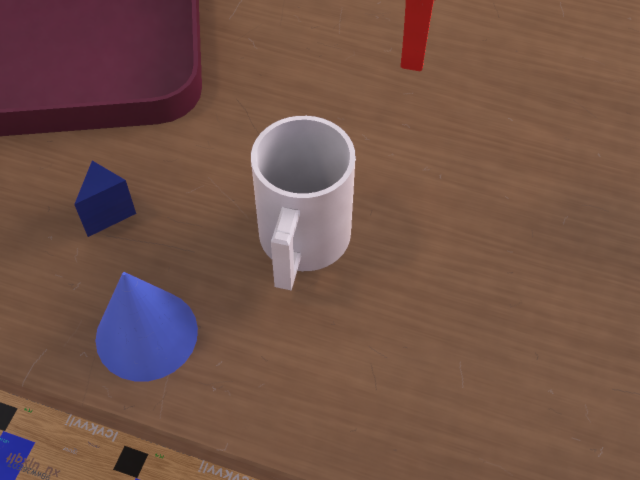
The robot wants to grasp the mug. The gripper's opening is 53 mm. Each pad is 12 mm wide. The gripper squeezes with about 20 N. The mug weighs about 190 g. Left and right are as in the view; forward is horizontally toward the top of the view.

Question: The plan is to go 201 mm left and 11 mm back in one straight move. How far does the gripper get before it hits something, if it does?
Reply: All the way
